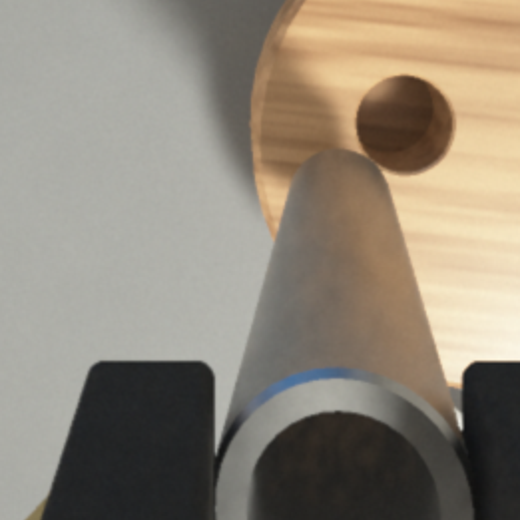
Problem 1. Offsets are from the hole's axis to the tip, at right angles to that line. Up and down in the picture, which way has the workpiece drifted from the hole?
Down

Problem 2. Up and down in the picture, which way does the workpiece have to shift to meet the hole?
Up

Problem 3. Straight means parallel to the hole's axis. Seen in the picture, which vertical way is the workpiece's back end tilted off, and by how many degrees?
Up, 4°

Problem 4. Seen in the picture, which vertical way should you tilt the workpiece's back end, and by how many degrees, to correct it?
Down, 4°

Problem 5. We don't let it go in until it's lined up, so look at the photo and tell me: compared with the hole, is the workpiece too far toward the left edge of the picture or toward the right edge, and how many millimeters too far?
Toward the left edge, 15.5 mm

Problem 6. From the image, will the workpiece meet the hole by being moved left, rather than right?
No

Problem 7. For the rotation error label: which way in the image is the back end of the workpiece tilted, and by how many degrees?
Left, 6°

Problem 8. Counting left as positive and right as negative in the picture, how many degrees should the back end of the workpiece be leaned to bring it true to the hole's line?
-6°

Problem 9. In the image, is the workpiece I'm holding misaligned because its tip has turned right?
Yes
